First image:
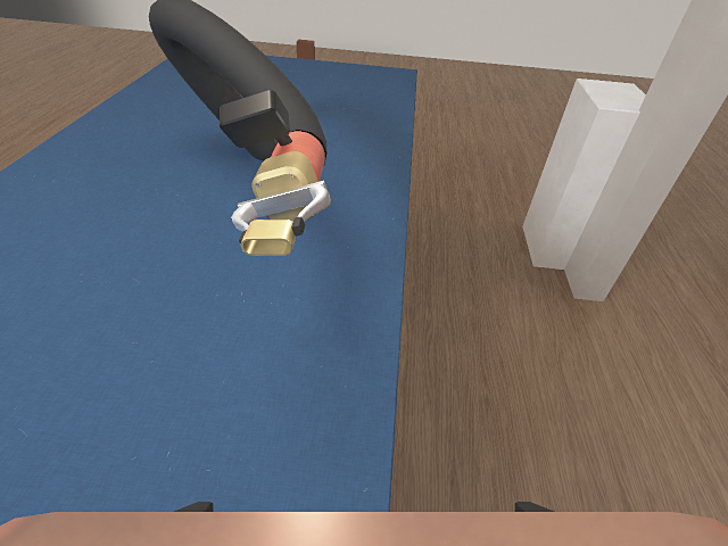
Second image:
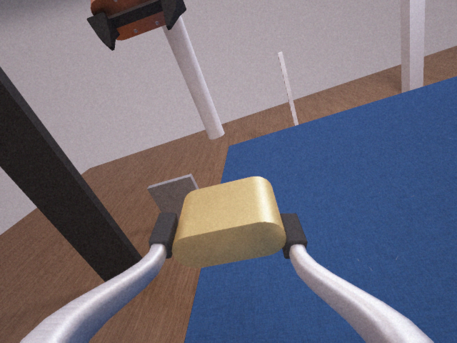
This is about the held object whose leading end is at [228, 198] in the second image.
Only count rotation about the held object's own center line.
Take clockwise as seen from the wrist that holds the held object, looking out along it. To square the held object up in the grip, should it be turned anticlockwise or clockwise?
clockwise
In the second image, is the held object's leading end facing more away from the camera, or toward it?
away
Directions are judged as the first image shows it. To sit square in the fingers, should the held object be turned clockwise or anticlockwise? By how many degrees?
anticlockwise, 16°
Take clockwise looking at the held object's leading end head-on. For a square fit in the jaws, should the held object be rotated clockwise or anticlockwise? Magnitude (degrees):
anticlockwise, 16°
